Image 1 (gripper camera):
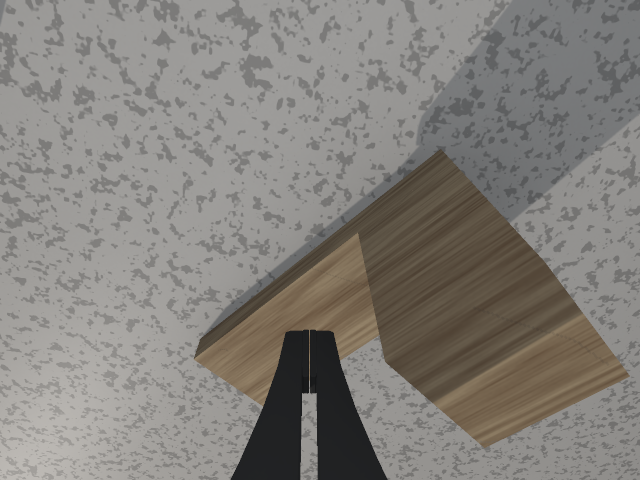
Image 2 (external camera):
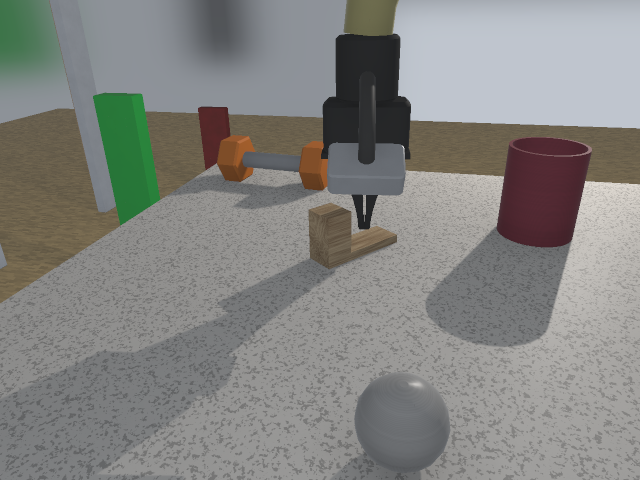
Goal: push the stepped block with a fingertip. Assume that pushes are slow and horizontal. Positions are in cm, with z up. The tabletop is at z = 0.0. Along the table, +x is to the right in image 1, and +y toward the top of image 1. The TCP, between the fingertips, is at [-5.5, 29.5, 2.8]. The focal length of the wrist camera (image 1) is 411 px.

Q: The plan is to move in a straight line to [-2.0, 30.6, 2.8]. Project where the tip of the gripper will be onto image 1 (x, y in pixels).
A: [459, 300]

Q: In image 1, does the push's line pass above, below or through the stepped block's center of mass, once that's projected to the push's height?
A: Through it

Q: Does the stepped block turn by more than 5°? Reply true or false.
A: false

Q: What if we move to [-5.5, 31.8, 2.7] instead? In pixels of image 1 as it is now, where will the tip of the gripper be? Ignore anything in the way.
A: [308, 257]
